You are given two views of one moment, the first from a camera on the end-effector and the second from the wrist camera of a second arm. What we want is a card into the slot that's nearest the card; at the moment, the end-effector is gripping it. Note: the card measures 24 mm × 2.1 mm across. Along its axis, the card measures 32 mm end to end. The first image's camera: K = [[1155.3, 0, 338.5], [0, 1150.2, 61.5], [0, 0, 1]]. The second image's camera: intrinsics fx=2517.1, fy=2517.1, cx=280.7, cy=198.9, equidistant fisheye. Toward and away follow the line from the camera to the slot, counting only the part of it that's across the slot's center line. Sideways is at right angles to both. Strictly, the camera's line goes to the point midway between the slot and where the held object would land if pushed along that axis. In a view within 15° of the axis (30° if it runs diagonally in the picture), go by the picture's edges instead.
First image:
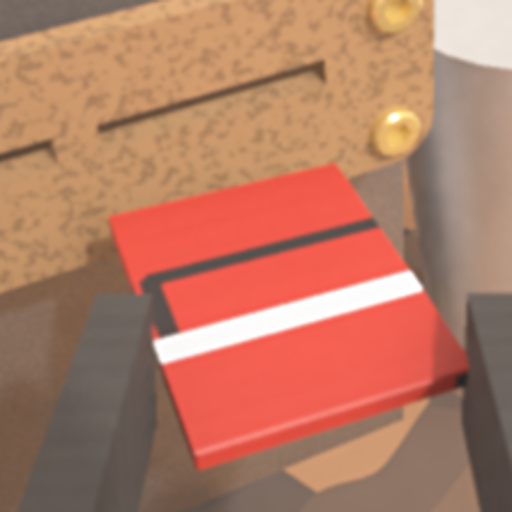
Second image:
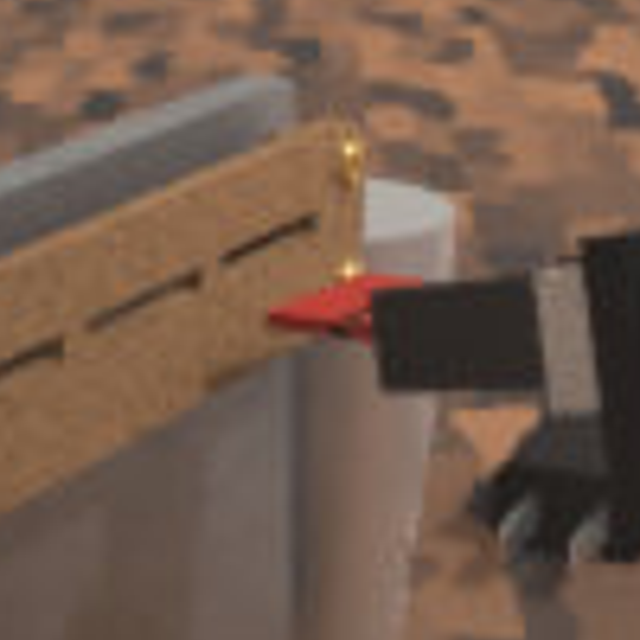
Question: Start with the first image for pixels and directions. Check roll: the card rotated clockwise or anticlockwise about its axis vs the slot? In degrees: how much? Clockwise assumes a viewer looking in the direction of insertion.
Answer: 3° clockwise
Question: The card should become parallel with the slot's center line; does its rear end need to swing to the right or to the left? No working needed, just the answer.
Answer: right
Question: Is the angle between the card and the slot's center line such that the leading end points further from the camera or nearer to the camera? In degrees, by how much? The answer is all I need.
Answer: 4° further
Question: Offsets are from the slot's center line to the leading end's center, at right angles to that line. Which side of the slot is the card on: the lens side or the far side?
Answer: the far side
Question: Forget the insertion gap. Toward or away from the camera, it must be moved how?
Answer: Toward the camera
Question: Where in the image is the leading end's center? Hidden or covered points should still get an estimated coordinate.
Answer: (225,195)
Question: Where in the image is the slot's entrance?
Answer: (216,104)
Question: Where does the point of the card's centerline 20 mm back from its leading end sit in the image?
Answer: (291,321)
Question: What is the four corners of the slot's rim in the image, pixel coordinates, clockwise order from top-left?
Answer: (96,125), (325,59), (326,85), (101,152)
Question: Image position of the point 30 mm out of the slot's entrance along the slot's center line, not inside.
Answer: (336,287)
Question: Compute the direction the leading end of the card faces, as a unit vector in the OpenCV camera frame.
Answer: [-0.37, -0.46, 0.81]
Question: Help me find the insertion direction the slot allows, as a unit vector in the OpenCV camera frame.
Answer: [-0.43, -0.50, 0.75]
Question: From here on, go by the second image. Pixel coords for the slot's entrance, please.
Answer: (269,245)
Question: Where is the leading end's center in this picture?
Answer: (315,299)
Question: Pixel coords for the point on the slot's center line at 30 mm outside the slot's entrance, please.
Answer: (478,279)
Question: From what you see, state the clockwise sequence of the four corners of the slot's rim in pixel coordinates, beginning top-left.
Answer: (219,256), (316,209), (316,234), (219,283)
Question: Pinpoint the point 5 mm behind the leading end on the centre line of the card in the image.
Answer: (348,303)
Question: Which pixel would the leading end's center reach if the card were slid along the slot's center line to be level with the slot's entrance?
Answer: (259,289)
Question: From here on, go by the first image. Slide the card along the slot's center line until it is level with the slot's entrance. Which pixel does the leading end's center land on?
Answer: (198,150)
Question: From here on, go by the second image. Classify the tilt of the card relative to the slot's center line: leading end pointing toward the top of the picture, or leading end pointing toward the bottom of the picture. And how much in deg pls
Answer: 2° down
